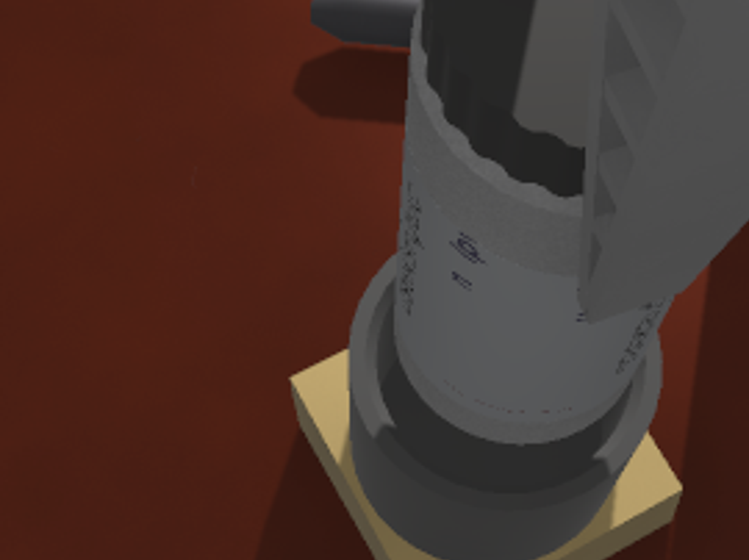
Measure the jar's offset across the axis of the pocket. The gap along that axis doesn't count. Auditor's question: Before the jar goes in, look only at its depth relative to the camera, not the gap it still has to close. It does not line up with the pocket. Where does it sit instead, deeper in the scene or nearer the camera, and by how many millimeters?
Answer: Deeper in the scene, 1 mm
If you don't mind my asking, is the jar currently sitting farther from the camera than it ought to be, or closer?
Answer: farther
